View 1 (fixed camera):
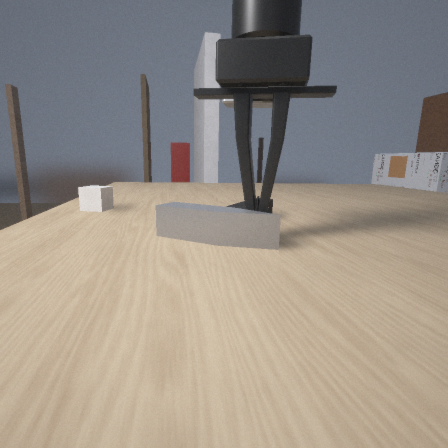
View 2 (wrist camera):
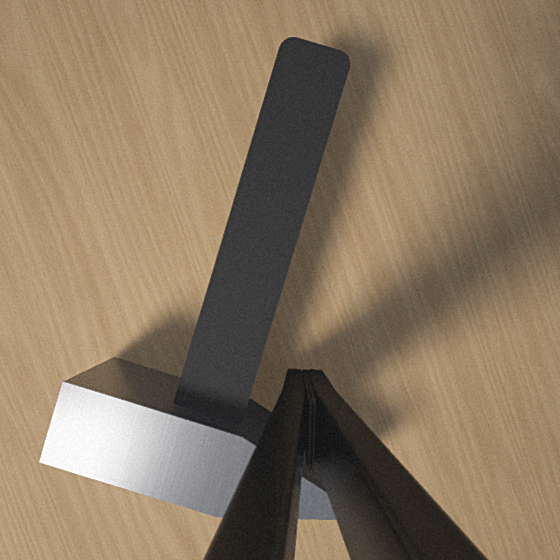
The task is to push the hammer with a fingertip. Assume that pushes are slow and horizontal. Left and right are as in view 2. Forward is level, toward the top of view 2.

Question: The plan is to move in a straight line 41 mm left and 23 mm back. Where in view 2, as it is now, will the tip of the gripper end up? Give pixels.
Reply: [210, 446]

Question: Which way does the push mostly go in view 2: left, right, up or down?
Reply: left

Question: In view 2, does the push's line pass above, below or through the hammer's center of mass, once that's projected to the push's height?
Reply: Below it

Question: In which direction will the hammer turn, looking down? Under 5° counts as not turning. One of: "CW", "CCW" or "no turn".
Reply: CW

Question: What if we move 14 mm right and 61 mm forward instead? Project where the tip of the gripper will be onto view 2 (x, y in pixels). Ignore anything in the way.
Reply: [337, 254]

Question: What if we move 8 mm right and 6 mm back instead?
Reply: [321, 409]
